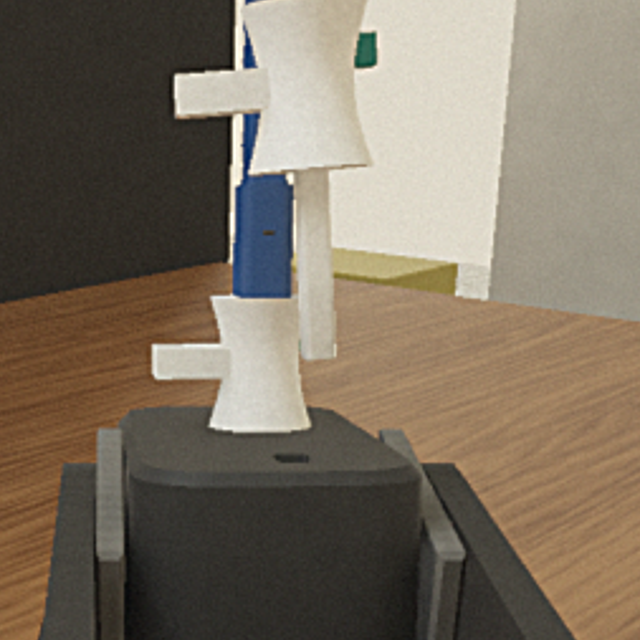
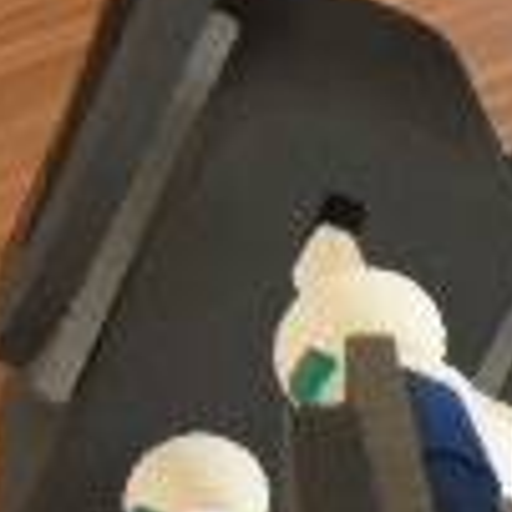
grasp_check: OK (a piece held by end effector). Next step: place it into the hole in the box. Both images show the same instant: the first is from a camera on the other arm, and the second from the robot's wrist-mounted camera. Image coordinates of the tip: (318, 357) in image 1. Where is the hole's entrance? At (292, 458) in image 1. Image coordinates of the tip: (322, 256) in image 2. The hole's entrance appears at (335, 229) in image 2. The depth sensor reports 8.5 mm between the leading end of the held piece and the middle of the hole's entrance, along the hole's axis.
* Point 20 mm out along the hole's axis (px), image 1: (297, 213)
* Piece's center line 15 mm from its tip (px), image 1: (310, 169)
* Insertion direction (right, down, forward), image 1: [0.01, 0.98, 0.22]
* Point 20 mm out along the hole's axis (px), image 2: (364, 338)
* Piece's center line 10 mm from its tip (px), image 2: (346, 316)
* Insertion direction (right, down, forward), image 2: [-0.01, -0.46, 0.89]
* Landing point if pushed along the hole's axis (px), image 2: (311, 213)
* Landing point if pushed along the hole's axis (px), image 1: (315, 458)
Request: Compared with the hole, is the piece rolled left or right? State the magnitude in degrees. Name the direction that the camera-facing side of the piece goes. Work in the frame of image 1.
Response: 3° left
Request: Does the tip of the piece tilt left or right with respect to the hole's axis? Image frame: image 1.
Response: Right
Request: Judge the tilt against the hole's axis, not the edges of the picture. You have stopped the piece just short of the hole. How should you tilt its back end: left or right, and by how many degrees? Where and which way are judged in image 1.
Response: Right, 4°
